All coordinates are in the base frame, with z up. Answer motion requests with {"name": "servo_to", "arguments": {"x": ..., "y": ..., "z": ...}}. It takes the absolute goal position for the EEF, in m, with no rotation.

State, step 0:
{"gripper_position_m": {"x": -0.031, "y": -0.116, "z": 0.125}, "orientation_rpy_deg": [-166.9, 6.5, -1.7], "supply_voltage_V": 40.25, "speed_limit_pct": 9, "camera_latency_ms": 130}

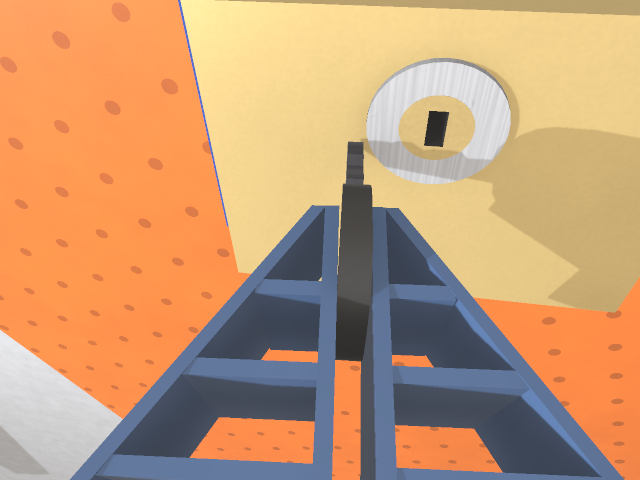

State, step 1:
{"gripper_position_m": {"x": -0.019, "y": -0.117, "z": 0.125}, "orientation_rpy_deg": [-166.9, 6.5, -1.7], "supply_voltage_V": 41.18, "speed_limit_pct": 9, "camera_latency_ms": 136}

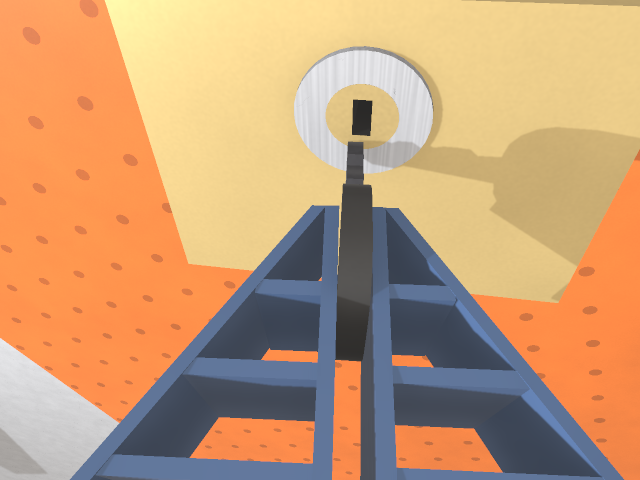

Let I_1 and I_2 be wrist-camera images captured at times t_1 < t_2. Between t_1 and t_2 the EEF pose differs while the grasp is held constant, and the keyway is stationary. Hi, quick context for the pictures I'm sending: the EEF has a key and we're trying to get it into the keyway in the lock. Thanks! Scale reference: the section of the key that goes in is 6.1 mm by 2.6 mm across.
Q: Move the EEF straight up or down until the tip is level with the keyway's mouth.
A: {"name": "servo_to", "arguments": {"x": -0.019, "y": -0.117, "z": 0.125}}

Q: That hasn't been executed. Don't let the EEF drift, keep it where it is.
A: {"name": "servo_to", "arguments": {"x": -0.019, "y": -0.117, "z": 0.125}}
